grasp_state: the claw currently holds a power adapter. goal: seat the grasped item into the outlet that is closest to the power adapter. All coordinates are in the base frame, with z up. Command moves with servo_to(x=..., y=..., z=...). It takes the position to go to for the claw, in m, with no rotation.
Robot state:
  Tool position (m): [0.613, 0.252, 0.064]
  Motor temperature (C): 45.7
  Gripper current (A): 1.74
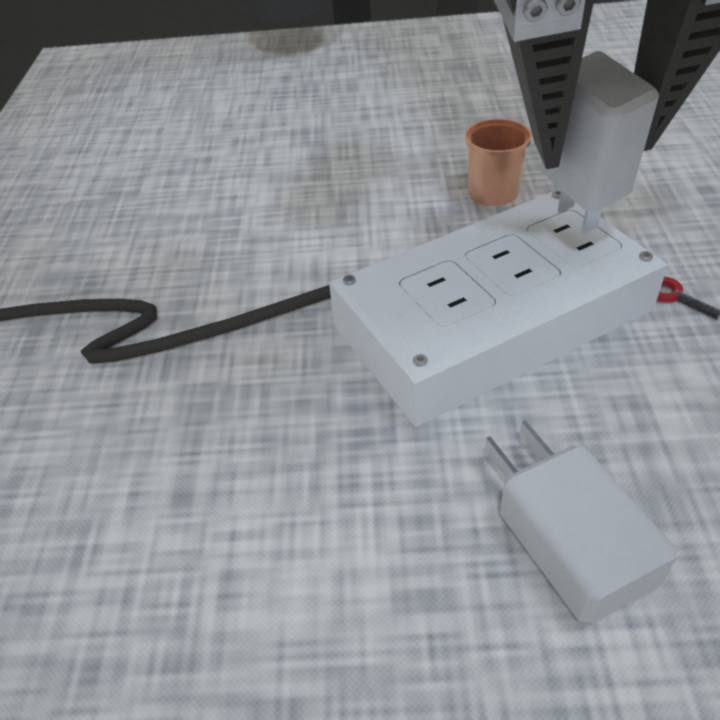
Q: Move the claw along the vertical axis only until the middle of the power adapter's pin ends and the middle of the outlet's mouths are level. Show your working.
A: Now at [0.613, 0.252, 0.064]
Move by [0.000, 0.000, -0.008]
x: 0.613 + 0.000 = 0.613
y: 0.252 + 0.000 = 0.252
z: 0.064 - 0.008 = 0.056
Answer: servo_to(x=0.613, y=0.252, z=0.056)
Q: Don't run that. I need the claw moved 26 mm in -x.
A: servo_to(x=0.587, y=0.252, z=0.064)
